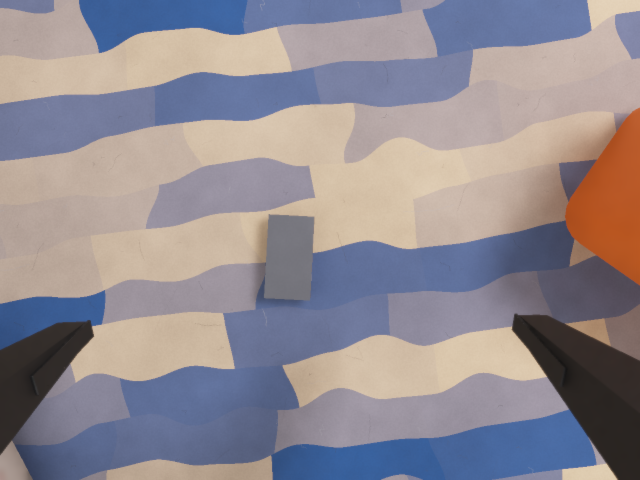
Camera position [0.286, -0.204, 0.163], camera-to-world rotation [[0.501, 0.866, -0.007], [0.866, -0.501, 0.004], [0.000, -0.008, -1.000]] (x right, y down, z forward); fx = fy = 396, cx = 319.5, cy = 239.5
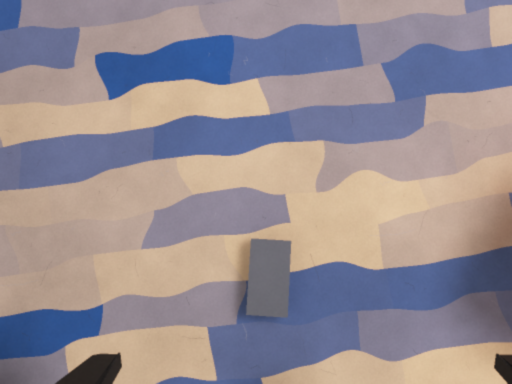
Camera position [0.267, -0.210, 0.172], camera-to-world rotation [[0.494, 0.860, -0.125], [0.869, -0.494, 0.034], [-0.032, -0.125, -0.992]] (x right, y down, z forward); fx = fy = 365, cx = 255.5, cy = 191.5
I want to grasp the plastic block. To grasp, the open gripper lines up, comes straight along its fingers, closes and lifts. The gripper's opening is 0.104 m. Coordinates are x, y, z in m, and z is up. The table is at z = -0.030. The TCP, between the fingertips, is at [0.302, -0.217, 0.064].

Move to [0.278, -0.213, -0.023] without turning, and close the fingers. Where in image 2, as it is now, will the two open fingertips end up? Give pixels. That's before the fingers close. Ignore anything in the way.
[174, 260] and [371, 259]

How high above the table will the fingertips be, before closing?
0.007 m

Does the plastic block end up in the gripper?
Yes

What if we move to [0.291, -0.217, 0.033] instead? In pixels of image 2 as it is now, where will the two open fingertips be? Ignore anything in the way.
[142, 306] and [425, 305]
